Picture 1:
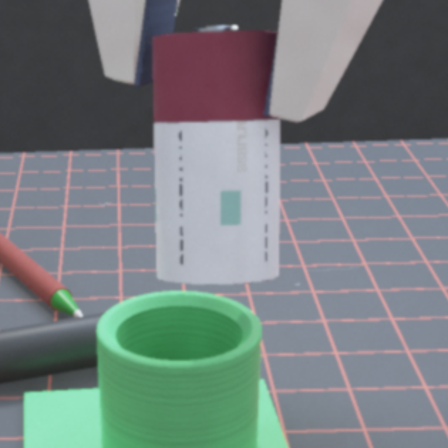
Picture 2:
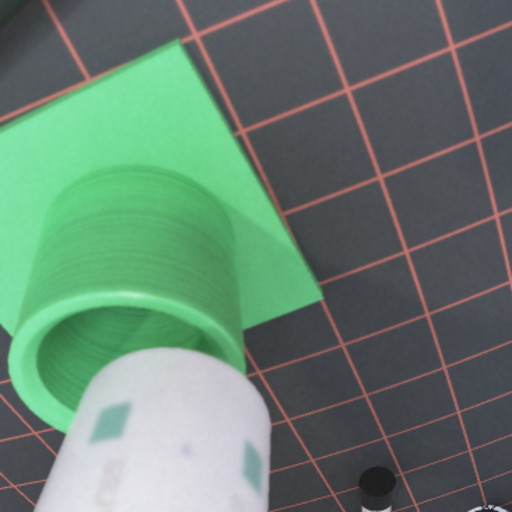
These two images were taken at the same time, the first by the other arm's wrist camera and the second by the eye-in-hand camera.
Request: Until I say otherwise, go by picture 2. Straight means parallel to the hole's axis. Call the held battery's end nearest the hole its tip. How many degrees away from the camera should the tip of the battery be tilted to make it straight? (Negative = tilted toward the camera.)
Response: -14°

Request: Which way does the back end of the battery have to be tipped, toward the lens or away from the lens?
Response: Away from the lens

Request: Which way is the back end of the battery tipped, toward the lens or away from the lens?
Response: Toward the lens

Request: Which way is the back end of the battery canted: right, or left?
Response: It's canted left.

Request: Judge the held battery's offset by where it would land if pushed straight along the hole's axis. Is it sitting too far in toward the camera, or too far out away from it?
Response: Too far in toward the camera

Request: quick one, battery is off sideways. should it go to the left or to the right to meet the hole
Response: to the left

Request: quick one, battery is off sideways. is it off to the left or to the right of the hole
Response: to the right
